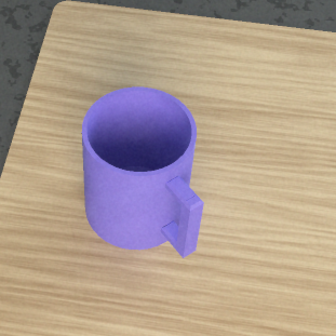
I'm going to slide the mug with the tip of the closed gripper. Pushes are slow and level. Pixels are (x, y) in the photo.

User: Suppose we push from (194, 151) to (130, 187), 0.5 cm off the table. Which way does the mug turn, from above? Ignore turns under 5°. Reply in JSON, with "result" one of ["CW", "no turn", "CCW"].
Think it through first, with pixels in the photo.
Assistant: In the photo, it goes mostly left.
The center of mass is at (141, 181). Projected to the push's height, it's at (140, 208).
The push's line passes above the center of mass.
Pushing left, above the center of mass, turns it counterclockwise.
Answer: {"result": "CCW"}
